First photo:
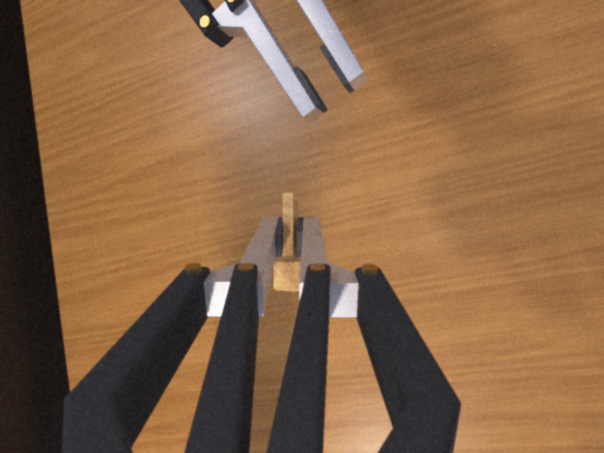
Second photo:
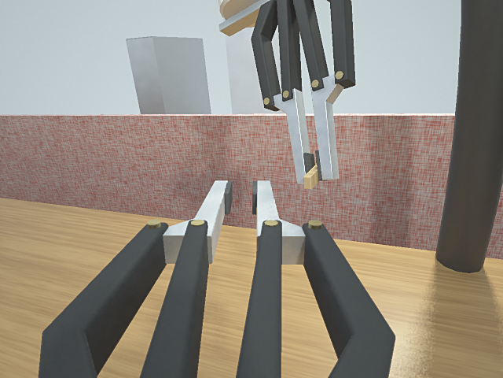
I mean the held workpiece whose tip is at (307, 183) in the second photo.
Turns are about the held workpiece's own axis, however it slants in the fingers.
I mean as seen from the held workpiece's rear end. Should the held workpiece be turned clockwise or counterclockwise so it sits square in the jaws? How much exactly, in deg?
Clockwise, 14 degrees
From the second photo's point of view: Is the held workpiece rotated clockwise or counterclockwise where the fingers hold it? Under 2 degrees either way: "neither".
Clockwise
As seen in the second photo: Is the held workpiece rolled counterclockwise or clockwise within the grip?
Clockwise
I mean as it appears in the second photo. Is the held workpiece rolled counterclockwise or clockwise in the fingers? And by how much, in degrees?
Clockwise, 14 degrees
